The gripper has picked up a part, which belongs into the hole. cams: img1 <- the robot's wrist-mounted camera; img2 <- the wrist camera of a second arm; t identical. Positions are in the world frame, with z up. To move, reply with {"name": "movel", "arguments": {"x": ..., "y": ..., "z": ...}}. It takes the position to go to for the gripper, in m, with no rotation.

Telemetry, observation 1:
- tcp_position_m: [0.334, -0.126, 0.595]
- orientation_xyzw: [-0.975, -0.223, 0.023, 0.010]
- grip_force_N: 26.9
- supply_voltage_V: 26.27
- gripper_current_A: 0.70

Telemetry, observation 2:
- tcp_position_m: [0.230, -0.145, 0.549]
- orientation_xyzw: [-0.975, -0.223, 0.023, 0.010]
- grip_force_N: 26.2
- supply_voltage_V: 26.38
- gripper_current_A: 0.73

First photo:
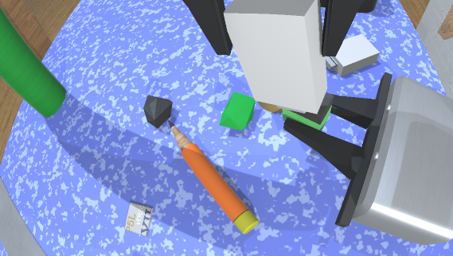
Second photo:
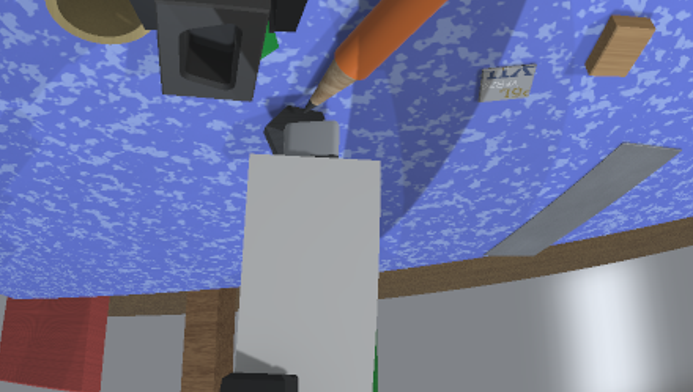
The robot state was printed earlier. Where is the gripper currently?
[0.230, -0.145, 0.549]
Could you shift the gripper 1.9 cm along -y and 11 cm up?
{"name": "movel", "arguments": {"x": 0.230, "y": -0.164, "z": 0.659}}
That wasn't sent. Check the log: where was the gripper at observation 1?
[0.334, -0.126, 0.595]
